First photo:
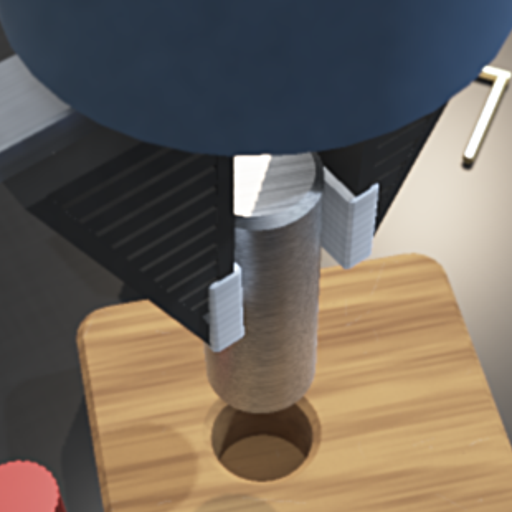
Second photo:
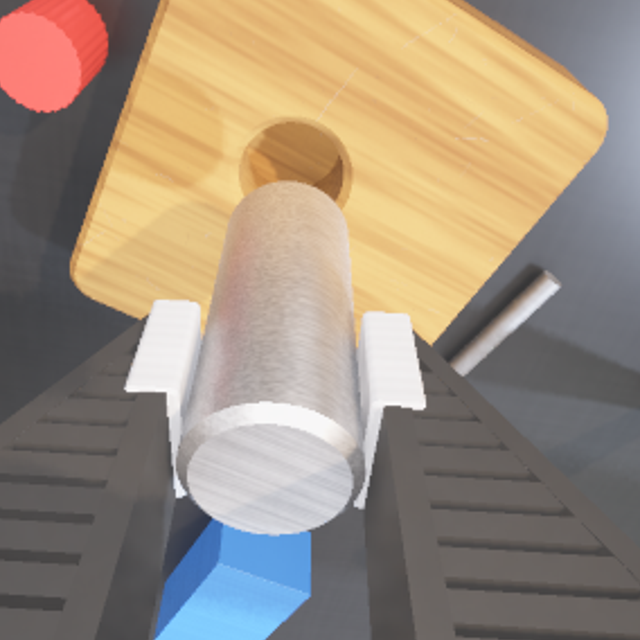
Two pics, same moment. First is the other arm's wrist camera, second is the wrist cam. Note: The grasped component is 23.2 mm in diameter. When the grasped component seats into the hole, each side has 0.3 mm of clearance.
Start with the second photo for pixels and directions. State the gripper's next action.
It's lined up and straight, so push it straight in.
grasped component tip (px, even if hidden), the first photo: [260, 369]
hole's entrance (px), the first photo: [261, 432]
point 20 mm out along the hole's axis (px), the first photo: [260, 386]
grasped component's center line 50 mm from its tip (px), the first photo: [257, 219]
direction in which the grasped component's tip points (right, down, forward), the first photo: [0.02, 0.54, 0.84]
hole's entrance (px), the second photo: [290, 179]
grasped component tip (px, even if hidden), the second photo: [287, 236]
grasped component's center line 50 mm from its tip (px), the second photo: [274, 410]
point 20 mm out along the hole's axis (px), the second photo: [287, 220]
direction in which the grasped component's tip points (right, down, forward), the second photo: [0.05, -0.66, 0.75]
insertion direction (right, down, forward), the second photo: [0.05, -0.66, 0.75]
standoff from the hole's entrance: 27 mm
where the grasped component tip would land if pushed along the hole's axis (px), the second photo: [291, 179]
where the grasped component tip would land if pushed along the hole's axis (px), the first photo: [262, 431]
